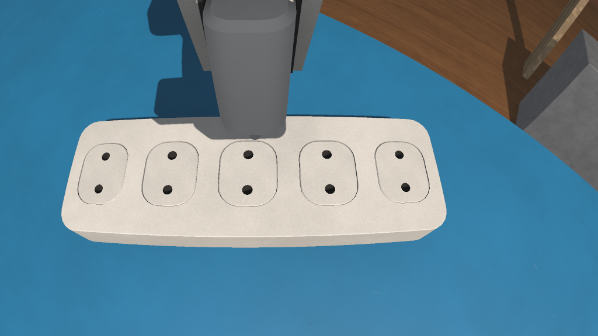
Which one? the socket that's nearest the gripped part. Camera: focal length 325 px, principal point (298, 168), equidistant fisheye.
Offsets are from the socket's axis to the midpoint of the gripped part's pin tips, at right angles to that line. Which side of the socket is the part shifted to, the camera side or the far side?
The far side, 8.7 mm.
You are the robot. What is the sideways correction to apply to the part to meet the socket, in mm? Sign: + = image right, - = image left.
-6.1 mm
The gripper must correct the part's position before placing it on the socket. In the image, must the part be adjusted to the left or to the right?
To the left
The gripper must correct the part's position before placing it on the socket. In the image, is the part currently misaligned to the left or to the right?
To the right
